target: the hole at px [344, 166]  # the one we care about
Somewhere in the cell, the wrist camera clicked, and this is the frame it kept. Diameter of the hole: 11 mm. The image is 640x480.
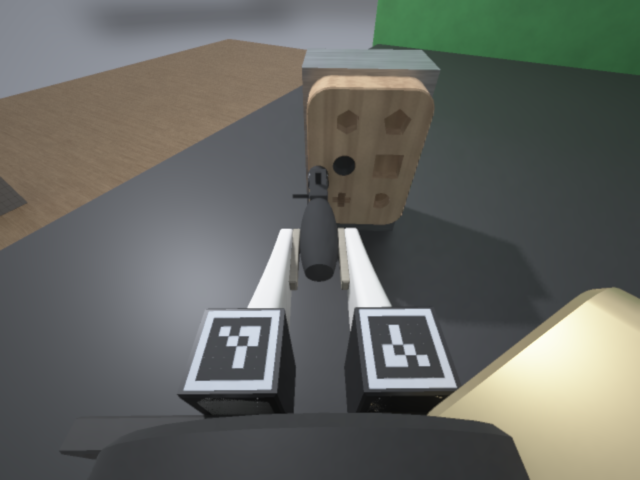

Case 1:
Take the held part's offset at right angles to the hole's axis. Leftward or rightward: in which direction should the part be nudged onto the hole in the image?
Rightward
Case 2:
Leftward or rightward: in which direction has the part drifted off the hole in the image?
Leftward
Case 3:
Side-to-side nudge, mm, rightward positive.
12.3 mm
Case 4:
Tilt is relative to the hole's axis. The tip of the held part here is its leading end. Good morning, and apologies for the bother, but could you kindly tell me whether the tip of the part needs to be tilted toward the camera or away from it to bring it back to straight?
Toward
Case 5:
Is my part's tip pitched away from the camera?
Yes.
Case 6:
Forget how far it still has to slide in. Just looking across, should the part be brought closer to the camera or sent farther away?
closer
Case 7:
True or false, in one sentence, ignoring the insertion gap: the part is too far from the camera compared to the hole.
True, it is too far from the camera.
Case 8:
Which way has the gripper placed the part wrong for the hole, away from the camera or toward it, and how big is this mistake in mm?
Away from the camera, 3.1 mm.
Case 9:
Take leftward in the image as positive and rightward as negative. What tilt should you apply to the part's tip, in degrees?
-3°
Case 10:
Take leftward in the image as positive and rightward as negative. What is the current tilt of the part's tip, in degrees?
3°
